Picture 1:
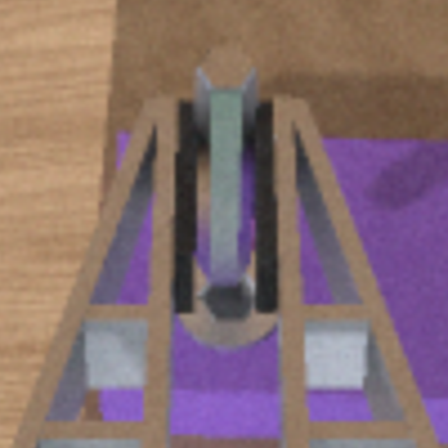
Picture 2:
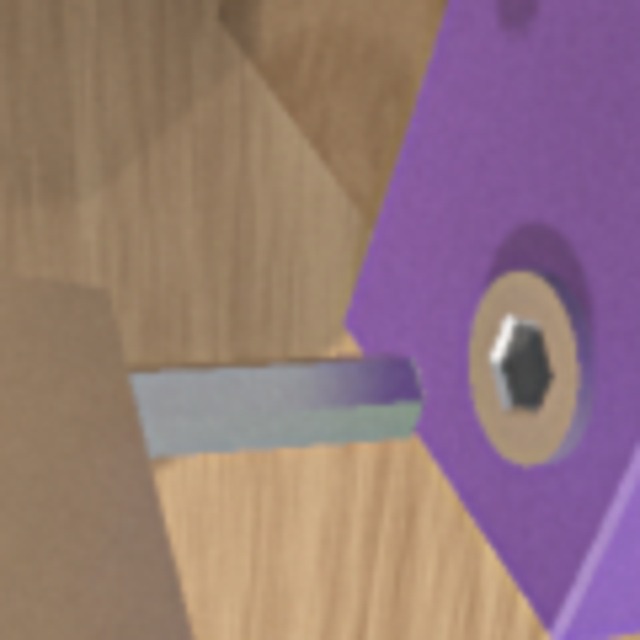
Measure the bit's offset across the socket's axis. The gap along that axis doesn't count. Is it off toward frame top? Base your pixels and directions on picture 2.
No
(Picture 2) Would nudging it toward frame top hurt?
No
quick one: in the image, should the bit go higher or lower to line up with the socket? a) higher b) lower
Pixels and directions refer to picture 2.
a
